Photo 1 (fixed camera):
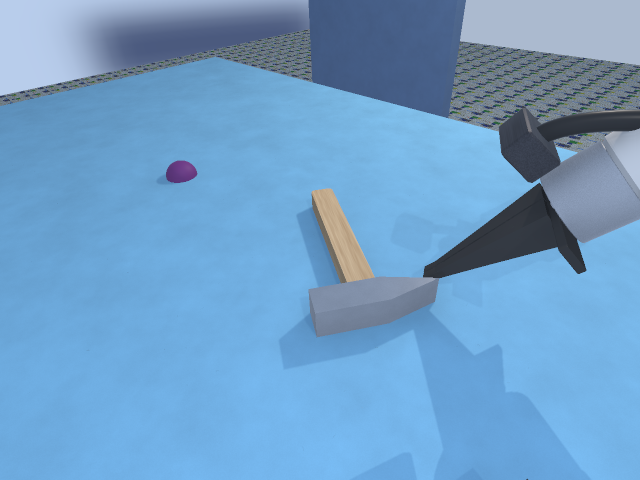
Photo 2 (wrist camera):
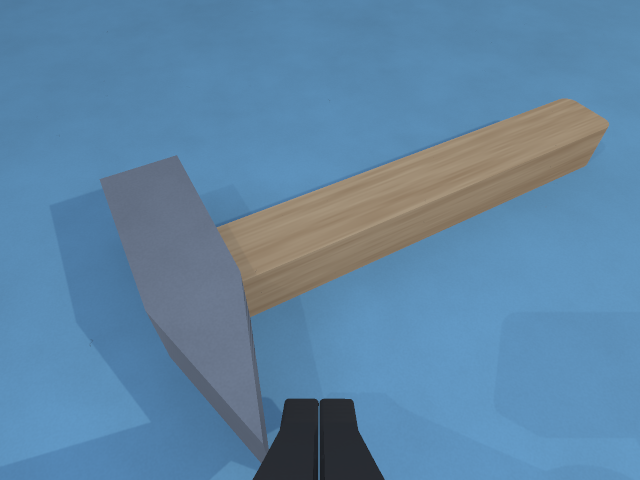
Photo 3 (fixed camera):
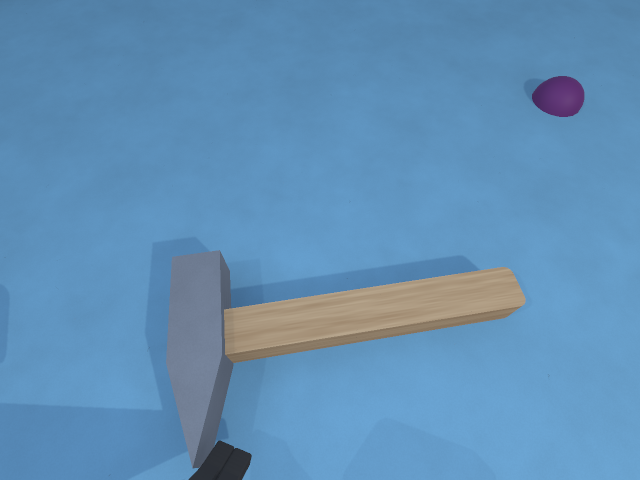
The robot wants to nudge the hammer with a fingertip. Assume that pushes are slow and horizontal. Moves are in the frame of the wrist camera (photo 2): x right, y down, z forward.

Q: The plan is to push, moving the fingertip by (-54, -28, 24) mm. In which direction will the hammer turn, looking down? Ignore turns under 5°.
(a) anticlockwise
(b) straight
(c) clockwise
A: c

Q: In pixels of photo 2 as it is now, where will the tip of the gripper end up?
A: (155, 301)

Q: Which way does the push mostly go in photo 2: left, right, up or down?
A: left

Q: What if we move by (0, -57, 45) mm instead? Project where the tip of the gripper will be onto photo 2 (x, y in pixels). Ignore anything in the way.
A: (319, 215)

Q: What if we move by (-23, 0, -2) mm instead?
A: (234, 415)
